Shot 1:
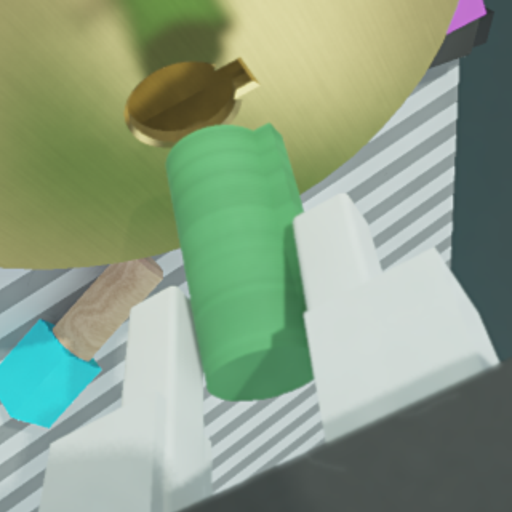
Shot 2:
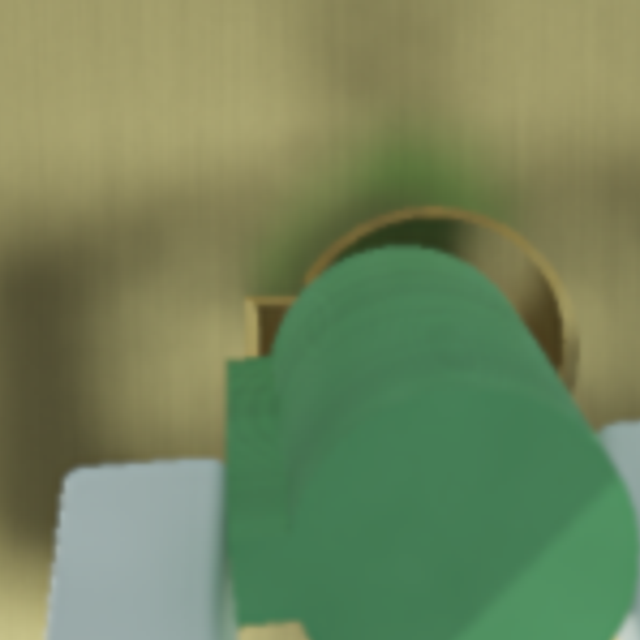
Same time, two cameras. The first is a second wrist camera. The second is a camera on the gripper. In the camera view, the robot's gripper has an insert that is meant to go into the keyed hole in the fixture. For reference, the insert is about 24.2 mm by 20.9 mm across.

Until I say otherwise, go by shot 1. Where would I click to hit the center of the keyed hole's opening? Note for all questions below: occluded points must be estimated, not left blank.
(184,107)
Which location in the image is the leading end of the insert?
(216,159)
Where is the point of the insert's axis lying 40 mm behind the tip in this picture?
(257,335)
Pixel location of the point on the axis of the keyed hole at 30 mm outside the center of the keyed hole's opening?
(217,217)
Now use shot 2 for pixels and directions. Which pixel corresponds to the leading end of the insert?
(400,375)
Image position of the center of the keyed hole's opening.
(432,353)
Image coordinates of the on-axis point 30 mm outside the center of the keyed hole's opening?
(444,441)
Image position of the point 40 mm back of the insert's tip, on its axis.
(452,522)
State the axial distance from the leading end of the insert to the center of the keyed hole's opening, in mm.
15.7 mm
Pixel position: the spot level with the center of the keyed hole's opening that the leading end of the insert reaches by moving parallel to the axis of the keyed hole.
(397,334)
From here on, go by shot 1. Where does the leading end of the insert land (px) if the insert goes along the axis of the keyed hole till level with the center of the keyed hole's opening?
(199,104)
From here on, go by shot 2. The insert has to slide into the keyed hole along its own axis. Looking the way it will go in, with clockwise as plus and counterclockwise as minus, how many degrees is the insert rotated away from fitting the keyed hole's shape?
-4°
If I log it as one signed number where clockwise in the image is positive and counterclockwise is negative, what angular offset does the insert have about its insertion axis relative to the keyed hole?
-4°
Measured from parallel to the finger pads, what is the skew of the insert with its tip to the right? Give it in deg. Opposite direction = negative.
-4
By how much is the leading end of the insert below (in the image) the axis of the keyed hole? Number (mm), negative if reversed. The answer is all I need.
-1.6
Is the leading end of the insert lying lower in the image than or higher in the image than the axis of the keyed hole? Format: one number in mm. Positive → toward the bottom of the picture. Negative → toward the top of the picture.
-1.6
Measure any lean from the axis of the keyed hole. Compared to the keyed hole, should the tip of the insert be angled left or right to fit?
Right.
